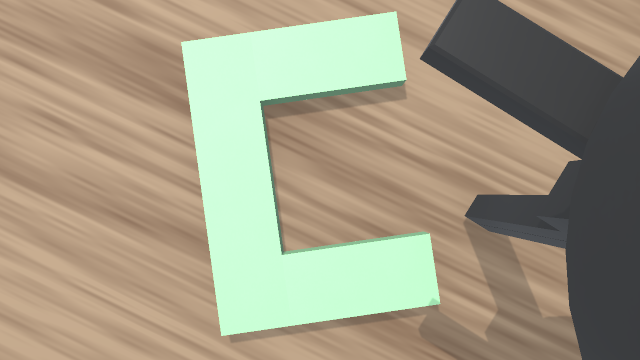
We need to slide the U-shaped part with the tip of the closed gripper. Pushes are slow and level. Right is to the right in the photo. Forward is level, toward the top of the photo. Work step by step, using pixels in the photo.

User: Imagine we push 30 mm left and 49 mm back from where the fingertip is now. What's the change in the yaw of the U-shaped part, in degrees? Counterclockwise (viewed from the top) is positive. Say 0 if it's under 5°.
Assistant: Center of mass: [291, 175]
Path: [482, 212] to [406, 336]
Looking along the push, its line passes 72 mm left of the center of mass.
Pushing on the left turns it clockwise.
Answer: -13
